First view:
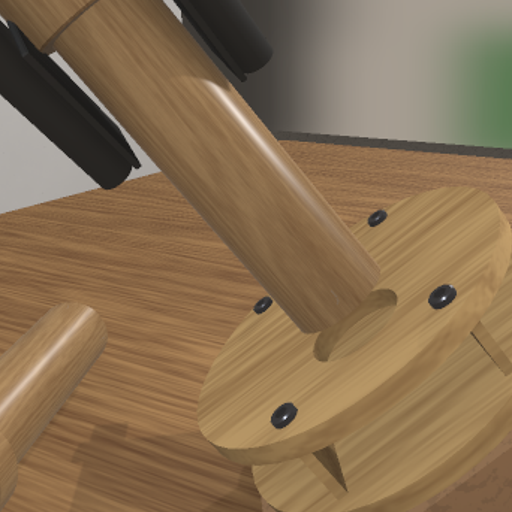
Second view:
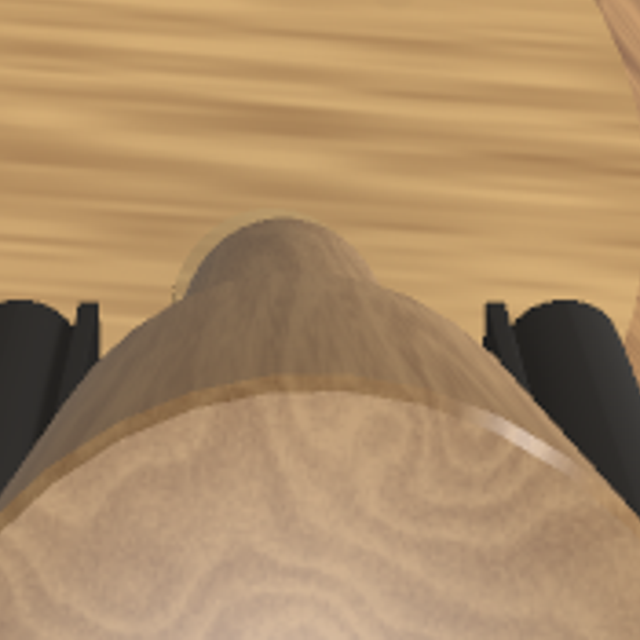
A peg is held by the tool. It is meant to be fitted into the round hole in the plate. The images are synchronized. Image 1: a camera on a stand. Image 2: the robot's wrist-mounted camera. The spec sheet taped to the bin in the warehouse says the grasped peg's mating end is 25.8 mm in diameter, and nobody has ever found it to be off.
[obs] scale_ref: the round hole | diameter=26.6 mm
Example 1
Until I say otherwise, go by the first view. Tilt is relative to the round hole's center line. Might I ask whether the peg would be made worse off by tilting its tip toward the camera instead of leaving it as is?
Yes
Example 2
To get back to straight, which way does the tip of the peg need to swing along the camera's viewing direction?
Away from the camera
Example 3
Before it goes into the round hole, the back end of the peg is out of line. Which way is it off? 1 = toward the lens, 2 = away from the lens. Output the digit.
2
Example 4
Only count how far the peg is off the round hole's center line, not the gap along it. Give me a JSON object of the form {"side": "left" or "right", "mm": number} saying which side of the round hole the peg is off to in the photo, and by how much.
{"side": "right", "mm": 1}
